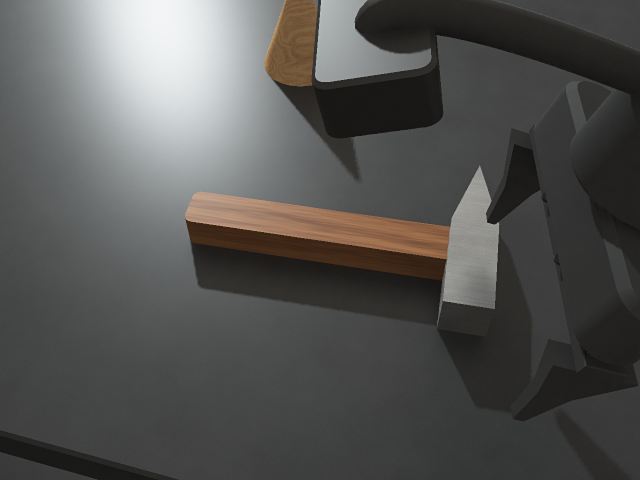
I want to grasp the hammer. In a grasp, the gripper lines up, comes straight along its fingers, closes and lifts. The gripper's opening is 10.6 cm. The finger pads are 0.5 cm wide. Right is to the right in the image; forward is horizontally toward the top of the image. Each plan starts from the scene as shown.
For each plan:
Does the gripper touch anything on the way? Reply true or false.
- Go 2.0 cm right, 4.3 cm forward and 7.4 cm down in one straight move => true
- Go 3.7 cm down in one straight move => true
